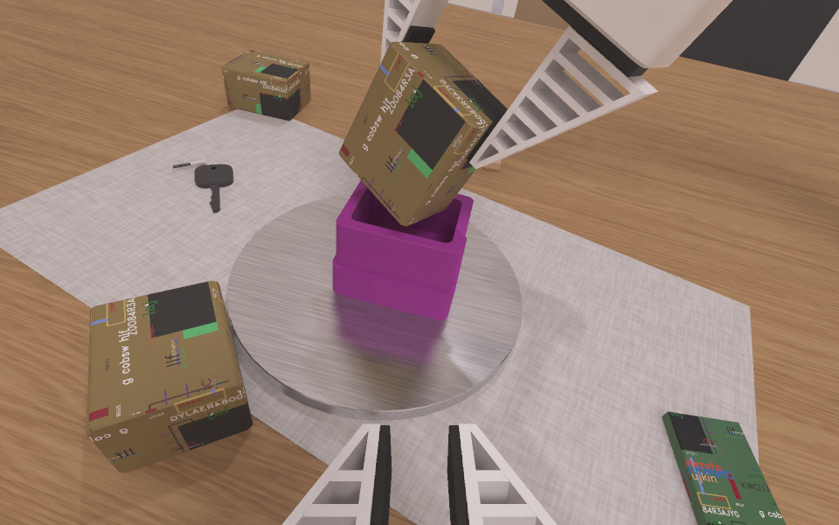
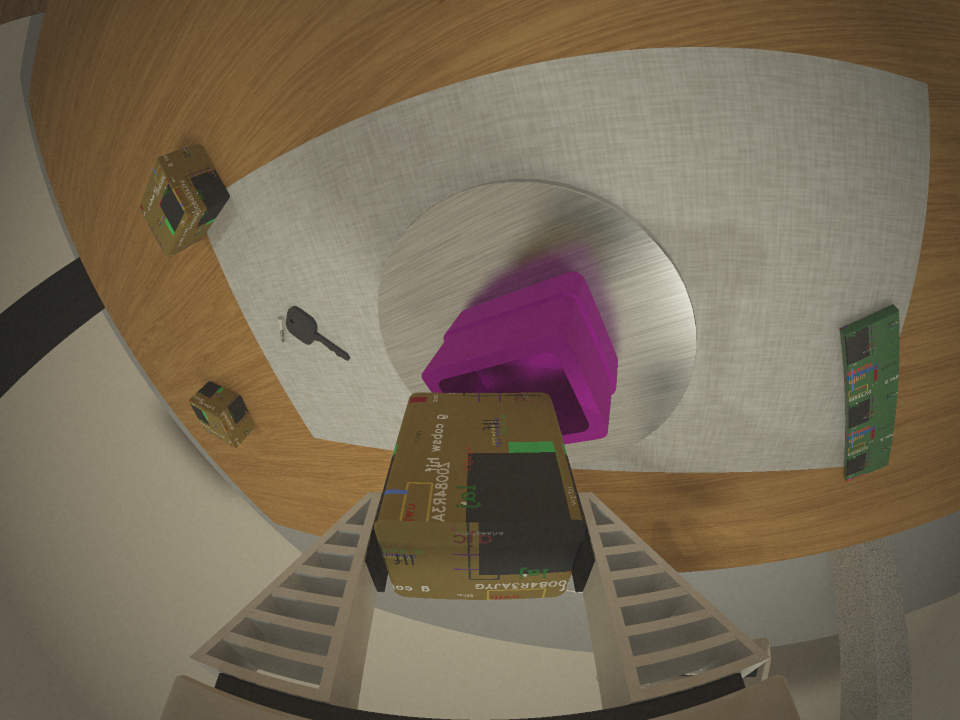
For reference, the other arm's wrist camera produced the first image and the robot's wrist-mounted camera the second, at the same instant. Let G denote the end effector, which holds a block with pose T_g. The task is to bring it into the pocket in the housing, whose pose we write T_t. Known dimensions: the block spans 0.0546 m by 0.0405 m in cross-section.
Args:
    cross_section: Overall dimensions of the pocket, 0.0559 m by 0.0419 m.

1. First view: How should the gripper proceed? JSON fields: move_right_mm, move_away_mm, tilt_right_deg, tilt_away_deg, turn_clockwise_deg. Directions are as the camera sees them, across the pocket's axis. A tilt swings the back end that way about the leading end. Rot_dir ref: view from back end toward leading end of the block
{"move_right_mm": 10.2, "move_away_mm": -2.3, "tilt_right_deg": -21, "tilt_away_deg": 3, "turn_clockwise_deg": -28}
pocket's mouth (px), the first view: (409, 209)
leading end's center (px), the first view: (393, 181)
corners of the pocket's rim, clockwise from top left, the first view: (372, 178), (463, 200), (451, 244), (348, 219)
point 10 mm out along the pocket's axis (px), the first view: (411, 194)
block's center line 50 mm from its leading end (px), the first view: (440, 105)
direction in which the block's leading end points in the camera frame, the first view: [-0.48, 0.59, 0.65]
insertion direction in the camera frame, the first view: [-0.13, 0.72, 0.68]
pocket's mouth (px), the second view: (512, 406)
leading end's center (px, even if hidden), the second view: (479, 434)
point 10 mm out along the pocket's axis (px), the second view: (506, 422)
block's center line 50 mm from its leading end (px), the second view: (479, 532)
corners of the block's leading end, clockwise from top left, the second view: (410, 393), (549, 393), (540, 468), (419, 468)
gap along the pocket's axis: 15.1 mm
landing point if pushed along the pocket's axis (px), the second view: (491, 409)
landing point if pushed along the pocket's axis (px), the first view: (391, 204)
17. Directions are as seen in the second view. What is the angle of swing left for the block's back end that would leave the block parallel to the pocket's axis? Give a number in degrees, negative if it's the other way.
15
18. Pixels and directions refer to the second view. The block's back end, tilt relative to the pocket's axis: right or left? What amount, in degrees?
right, 15°
